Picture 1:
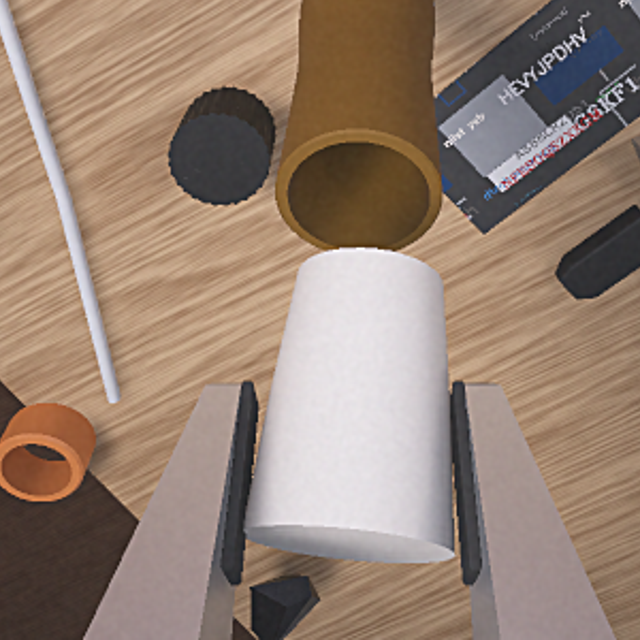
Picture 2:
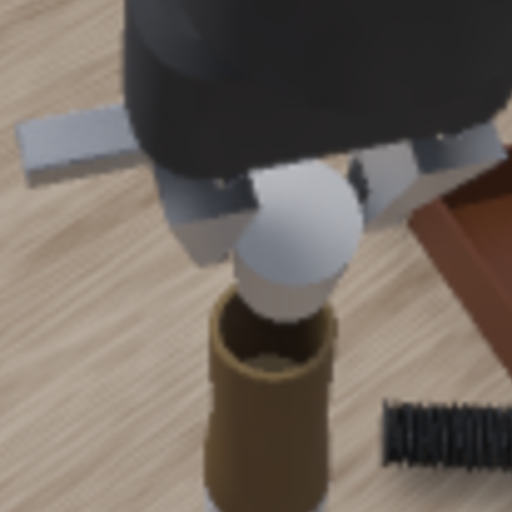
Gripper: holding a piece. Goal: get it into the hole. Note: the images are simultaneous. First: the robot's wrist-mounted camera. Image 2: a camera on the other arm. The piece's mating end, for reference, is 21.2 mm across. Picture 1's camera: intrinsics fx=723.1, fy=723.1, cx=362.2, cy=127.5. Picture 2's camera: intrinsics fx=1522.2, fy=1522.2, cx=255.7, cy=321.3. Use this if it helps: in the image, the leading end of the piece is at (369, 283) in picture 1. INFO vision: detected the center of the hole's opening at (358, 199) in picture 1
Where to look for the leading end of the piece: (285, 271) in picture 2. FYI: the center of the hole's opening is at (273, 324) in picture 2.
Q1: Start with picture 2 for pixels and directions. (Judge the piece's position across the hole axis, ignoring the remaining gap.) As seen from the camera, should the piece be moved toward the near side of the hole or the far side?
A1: near
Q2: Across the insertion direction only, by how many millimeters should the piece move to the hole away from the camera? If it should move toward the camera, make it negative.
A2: -1.2 mm
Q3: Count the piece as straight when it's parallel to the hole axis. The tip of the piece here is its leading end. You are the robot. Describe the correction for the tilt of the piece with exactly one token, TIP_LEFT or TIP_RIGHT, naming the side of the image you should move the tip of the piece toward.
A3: TIP_RIGHT
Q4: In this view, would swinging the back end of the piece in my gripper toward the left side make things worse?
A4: No
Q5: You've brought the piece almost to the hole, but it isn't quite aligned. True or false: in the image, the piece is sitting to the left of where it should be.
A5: False
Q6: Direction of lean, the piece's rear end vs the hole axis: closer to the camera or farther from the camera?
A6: closer
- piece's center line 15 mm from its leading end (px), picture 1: (359, 400)
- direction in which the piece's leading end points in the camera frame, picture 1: [0.09, -0.79, 0.60]
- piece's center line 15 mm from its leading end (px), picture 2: (290, 247)
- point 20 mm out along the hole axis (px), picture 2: (276, 267)
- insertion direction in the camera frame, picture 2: [-0.02, 0.53, 0.85]
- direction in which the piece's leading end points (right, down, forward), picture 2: [-0.04, 0.25, 0.97]
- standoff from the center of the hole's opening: 17.1 mm
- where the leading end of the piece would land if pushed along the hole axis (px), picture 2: (282, 320)
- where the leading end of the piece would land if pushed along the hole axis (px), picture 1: (372, 196)
